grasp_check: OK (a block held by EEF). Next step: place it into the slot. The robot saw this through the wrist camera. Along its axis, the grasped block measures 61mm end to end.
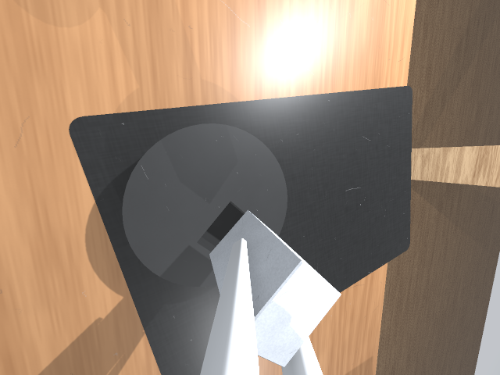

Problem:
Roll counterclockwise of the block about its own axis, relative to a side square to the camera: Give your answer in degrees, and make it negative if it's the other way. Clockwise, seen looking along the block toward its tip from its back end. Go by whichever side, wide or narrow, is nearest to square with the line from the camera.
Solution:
17
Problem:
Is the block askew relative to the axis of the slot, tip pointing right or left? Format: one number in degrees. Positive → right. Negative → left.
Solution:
5
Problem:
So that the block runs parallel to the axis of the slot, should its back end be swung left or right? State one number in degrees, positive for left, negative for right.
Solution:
-5
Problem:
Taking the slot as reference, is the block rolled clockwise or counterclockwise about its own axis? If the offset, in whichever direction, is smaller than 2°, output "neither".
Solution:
neither
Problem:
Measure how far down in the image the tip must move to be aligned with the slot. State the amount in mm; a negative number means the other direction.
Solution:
5.2
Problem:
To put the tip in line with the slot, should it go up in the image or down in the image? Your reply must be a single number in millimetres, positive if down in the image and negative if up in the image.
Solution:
5.2
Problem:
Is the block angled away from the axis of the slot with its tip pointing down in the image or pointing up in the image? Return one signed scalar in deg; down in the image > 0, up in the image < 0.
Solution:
-3
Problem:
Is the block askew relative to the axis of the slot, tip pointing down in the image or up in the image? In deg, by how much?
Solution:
Up, 3°
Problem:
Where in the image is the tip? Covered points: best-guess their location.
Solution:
(243, 243)
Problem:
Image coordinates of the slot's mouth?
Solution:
(228, 232)
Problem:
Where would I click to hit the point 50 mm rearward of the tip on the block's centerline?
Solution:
(279, 297)
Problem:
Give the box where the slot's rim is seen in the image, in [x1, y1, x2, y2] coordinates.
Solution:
[196, 201, 257, 262]
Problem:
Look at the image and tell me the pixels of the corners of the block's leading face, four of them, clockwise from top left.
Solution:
(247, 210), (274, 233), (240, 273), (210, 253)
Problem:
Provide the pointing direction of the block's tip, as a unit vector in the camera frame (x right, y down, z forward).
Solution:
[-0.33, -0.20, 0.92]
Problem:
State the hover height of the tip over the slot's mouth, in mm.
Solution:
34.5 mm
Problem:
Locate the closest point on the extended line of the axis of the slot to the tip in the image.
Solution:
(245, 250)
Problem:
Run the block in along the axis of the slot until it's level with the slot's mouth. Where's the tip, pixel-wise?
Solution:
(227, 226)
